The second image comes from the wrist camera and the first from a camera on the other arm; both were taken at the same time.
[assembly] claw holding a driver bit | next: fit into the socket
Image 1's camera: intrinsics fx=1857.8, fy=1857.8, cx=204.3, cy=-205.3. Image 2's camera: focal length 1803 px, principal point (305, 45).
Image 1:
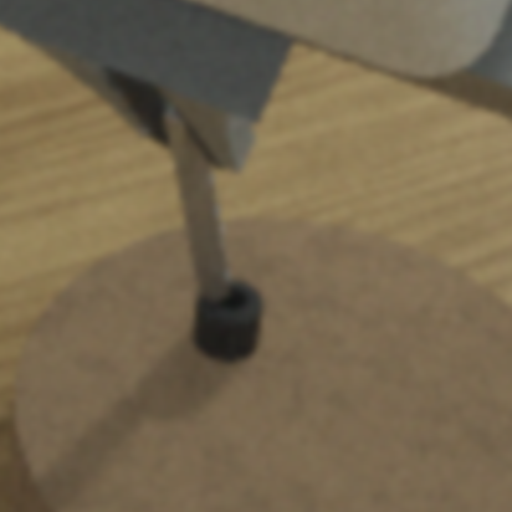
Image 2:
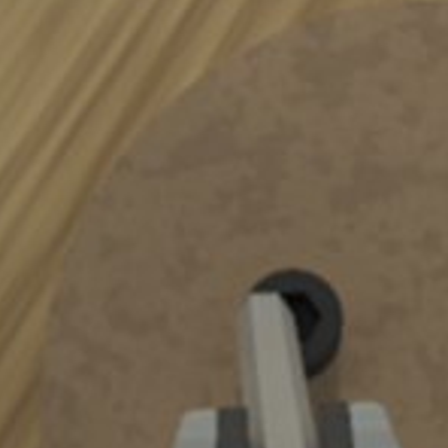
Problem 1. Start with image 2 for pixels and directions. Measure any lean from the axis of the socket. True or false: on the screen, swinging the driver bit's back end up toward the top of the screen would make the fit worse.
False
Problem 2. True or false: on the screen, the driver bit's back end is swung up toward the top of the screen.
False
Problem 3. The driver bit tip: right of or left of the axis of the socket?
left
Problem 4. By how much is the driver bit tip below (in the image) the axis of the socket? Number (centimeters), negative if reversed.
0.02
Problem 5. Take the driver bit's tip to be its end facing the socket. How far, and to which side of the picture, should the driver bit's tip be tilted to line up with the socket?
3° to the right
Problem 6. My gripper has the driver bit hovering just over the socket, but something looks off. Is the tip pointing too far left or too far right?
Too far left.
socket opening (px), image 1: (230, 298)
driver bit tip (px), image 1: (214, 285)
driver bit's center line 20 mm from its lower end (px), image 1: (202, 218)
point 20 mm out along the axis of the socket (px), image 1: (247, 179)
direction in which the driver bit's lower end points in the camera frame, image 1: [0.08, 0.63, 0.77]
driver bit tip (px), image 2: (264, 317)
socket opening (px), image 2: (292, 317)
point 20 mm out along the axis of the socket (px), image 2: (291, 265)
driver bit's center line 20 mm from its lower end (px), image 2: (273, 384)
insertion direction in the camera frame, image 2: [0.00, 0.35, 0.94]
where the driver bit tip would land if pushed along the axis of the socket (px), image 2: (264, 319)
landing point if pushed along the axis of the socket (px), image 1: (213, 291)
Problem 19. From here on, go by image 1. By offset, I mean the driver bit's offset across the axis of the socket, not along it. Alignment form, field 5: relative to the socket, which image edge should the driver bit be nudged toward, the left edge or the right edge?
Right edge
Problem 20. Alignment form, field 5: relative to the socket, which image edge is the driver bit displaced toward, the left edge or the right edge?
Left edge
